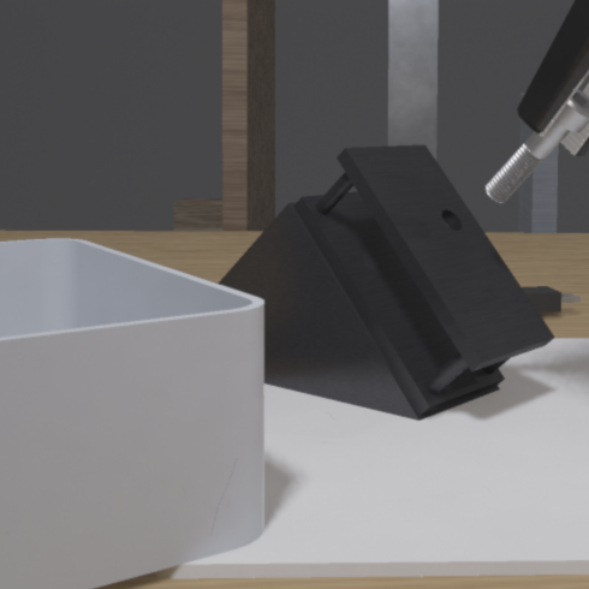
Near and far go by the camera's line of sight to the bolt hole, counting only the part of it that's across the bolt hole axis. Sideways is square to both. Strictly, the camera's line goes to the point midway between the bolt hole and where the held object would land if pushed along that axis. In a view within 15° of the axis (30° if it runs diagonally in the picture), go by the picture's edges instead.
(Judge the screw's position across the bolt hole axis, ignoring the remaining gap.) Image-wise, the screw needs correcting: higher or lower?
Higher

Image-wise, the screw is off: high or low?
Low

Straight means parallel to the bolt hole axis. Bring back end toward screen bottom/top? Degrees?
Toward screen bottom, 3°

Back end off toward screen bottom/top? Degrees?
Toward screen top, 3°

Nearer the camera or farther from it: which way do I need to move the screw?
Farther from it.

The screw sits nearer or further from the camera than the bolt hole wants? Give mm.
Nearer, 3.7 mm.

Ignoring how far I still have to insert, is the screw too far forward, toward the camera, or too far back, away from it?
It's too far forward.

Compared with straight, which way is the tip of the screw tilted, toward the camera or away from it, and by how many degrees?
Away from the camera, 3°

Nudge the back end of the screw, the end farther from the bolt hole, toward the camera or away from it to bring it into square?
Away from it
